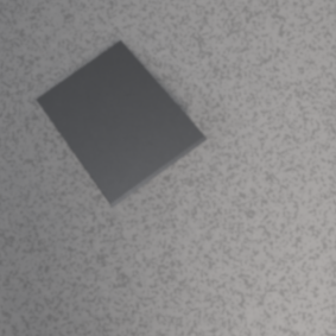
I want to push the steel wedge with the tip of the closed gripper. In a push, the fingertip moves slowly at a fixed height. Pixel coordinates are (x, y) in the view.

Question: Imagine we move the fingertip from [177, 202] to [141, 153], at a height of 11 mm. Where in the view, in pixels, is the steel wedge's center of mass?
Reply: [125, 132]

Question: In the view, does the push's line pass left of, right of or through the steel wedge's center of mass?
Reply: Through it

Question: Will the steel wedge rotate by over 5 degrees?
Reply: No
